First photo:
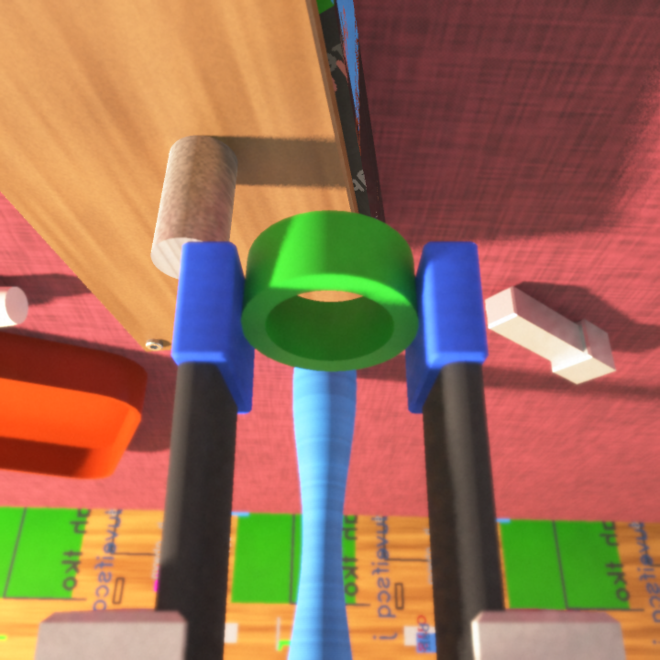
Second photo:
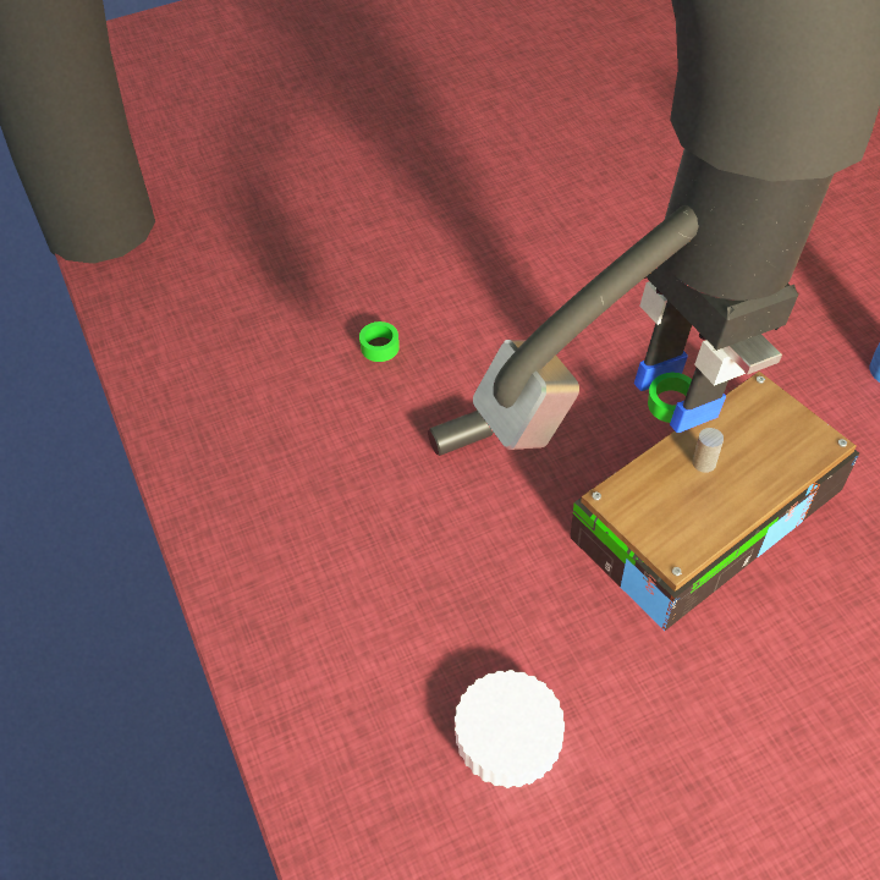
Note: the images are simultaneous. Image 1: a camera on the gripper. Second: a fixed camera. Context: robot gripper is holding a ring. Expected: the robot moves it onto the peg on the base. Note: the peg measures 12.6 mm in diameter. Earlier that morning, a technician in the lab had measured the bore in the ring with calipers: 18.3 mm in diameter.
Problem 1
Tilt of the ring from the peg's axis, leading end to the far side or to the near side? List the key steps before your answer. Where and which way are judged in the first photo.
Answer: If it were straight, the ring would be seen about 55° from end-on
It's seen about 52° from end-on
Its back end leans 55 - 52 = 3° to the near side, so its leading end points to the far side
Answer: Far side
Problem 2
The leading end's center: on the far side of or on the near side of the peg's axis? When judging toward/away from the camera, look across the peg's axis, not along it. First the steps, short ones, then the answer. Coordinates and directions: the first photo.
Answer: The first photo: leading end at (330, 266), peg at (189, 260)
The second photo: leading end at (672, 404), peg at (711, 437)
Let g be the gap along the axis, d the offset away from the first photo's camera, and s the offset to the right in the first photo
s ≈ 22.4 mm
In the first photo it looks -2.6 mm out along the axis: 0.82 g + 0.56 d - 0.07 s = -2.6
In the second photo it looks -24.0 mm across the axis (right is positive): 0.76 d - 0.65 s = -24.0
Solving: g = 7.2 mm, d = -12.4 mm
Answer: Near side
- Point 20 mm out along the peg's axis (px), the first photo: (173, 367)
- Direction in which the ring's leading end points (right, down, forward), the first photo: [0.01, -0.84, 0.54]
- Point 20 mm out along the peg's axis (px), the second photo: (718, 413)
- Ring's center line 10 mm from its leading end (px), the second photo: (673, 392)
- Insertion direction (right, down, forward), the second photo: [0.03, 0.60, 0.80]
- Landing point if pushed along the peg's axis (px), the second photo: (670, 412)
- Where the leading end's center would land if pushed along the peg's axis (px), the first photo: (330, 228)
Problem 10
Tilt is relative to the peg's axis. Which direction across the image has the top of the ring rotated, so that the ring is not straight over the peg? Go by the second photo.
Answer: Left
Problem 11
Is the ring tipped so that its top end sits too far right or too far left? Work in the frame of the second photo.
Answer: left
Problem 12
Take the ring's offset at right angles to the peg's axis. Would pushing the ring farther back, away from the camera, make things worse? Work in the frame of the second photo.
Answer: Yes
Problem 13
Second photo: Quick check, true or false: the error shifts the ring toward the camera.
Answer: False
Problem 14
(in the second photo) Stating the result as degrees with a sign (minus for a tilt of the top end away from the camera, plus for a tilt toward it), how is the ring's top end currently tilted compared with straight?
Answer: +2°
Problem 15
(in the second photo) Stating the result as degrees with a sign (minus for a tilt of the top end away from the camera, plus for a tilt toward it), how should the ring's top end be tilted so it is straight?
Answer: -2°
